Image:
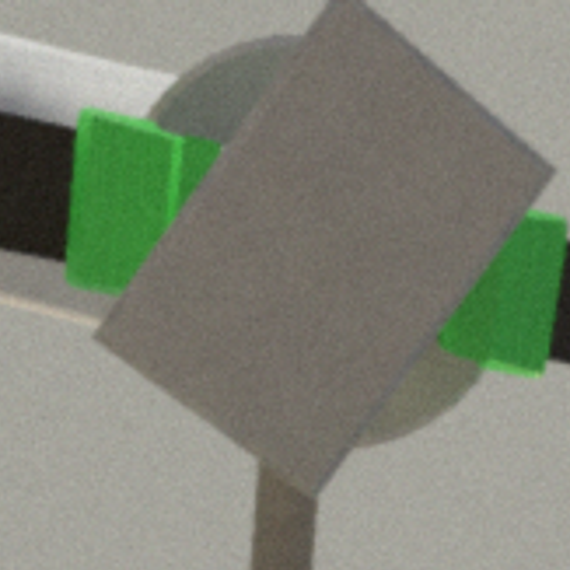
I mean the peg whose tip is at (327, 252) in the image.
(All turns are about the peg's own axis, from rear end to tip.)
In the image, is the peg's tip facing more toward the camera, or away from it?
Toward
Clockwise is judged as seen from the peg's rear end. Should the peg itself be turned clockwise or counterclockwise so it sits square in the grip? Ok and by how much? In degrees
28° clockwise
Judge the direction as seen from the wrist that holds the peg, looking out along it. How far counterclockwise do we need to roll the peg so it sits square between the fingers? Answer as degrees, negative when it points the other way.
-28
